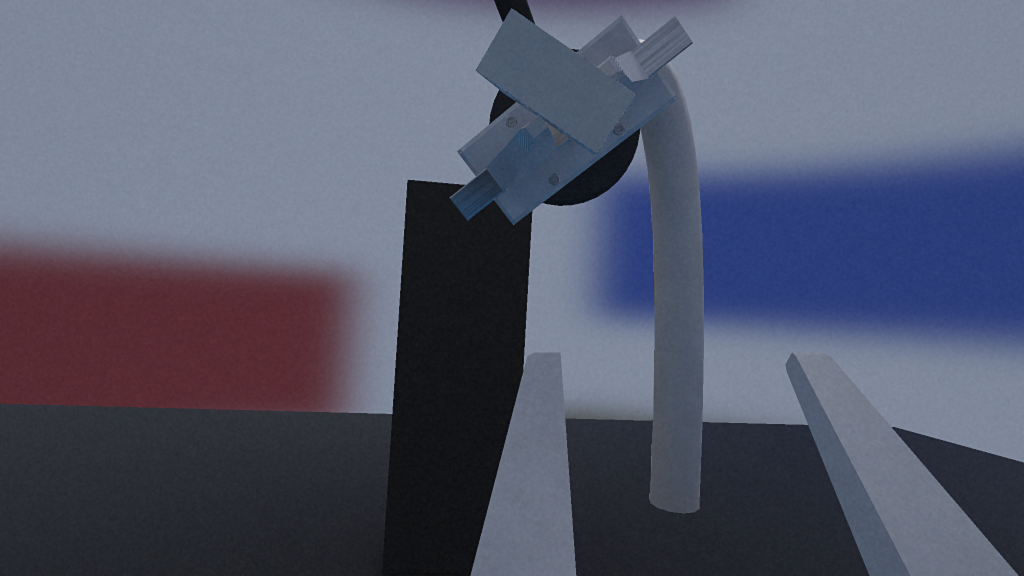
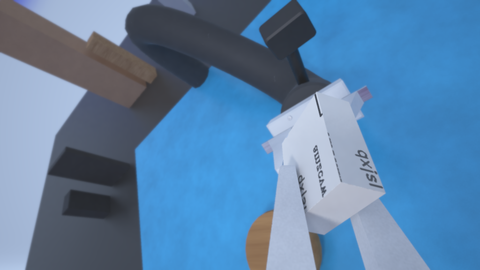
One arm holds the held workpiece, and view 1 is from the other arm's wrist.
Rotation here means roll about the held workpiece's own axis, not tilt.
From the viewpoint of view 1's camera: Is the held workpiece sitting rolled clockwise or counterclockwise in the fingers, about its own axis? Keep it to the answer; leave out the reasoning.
counterclockwise
